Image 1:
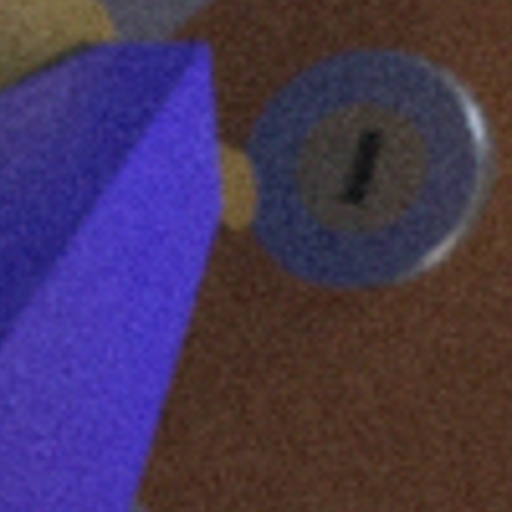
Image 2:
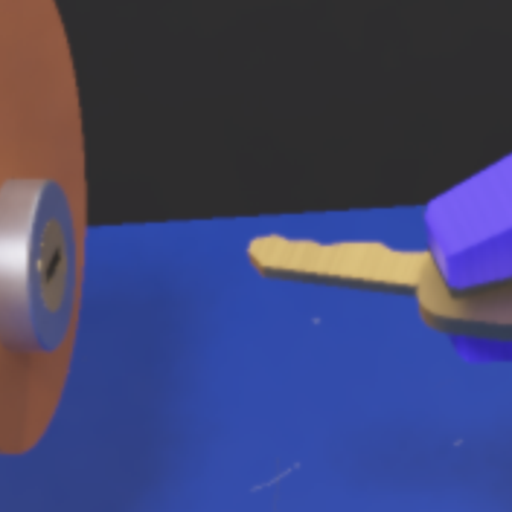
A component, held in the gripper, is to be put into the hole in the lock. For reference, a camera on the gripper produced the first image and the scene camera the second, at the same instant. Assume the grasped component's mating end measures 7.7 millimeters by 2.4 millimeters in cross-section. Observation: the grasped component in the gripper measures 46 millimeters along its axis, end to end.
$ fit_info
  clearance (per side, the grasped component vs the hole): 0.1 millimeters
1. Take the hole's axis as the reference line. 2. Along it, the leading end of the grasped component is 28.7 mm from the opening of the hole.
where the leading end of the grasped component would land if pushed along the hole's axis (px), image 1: [351, 206]
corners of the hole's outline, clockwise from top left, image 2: [58, 243], [60, 259], [47, 287], [45, 271]

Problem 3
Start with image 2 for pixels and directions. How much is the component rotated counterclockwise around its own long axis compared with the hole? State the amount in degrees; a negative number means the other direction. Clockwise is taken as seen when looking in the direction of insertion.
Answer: 12
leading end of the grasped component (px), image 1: [240, 206]
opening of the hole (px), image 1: [362, 167]
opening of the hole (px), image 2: [53, 265]
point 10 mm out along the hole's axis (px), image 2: [120, 265]
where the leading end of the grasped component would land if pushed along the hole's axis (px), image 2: [59, 250]
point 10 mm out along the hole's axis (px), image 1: [329, 164]

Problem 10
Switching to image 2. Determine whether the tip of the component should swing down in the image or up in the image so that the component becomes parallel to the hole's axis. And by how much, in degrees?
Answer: 7 degrees down

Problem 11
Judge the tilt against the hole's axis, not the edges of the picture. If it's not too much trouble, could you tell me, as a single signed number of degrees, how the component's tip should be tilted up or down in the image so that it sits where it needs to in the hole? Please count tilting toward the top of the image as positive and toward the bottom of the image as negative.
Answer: -7°
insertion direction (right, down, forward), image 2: [-0.99, -0.01, 0.17]
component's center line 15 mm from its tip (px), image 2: [351, 263]

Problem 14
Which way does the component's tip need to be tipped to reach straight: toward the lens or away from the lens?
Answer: Toward the lens, by 4°.

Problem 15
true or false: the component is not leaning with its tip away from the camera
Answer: false
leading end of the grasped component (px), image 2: [251, 251]

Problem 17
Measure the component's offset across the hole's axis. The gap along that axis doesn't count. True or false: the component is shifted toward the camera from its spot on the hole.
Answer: False

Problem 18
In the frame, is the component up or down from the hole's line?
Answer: It's up from the line in the frame.

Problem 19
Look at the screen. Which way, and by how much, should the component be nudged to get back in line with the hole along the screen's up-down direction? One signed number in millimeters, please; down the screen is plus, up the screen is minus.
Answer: +2.2 mm
